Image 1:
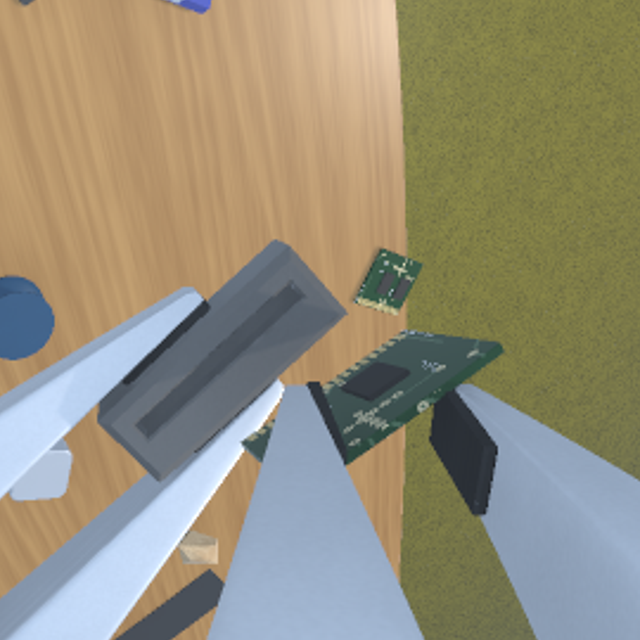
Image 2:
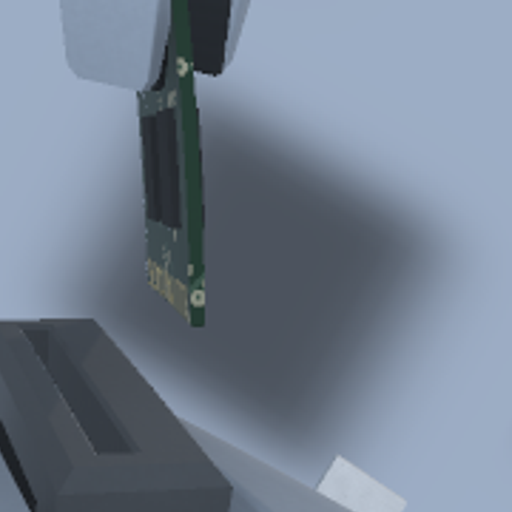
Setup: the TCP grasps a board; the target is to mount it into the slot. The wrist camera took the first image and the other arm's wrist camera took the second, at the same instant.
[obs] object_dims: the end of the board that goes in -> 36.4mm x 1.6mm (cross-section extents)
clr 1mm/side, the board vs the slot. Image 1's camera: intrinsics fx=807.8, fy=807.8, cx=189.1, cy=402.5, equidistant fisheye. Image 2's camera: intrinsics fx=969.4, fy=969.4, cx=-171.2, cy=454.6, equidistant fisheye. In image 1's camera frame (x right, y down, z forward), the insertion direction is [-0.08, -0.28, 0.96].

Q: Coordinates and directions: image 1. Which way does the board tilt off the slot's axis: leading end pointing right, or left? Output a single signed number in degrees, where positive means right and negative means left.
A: -4.4

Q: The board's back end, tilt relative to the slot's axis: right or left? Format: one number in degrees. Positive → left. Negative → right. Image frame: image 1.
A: -4.4

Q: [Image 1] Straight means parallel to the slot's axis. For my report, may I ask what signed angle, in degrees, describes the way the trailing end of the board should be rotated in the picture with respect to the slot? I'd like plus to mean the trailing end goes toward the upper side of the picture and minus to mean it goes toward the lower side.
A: -8.2°

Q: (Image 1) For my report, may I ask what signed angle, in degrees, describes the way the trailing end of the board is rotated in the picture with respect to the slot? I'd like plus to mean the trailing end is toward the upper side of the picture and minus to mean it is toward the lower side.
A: +8.2°

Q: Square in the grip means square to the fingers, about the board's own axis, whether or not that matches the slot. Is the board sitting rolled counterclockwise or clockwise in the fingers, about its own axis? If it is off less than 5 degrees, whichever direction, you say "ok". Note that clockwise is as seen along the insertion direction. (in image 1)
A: Counterclockwise

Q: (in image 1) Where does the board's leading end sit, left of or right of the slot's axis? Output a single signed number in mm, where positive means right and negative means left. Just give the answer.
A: +18.8

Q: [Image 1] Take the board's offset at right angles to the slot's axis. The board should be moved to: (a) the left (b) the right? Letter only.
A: a

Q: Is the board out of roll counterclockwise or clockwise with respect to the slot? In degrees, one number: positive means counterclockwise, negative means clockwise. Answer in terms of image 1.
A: -10.9

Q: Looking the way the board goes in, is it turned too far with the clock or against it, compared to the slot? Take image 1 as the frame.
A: With it

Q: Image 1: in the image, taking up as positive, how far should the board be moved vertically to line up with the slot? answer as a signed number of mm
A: +3.8 mm
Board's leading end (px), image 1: (326, 388)
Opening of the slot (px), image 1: (218, 362)
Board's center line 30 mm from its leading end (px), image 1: (392, 413)
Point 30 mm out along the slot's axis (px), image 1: (242, 410)
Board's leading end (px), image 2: (172, 302)
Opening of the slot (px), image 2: (70, 378)
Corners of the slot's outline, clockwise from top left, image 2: (22, 325), (49, 325), (135, 450), (99, 451)
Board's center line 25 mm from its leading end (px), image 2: (162, 97)
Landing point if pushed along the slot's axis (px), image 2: (168, 343)
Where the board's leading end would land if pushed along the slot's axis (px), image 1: (319, 380)

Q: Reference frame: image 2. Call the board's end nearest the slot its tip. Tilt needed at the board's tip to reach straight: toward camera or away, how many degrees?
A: Away, 7.5°
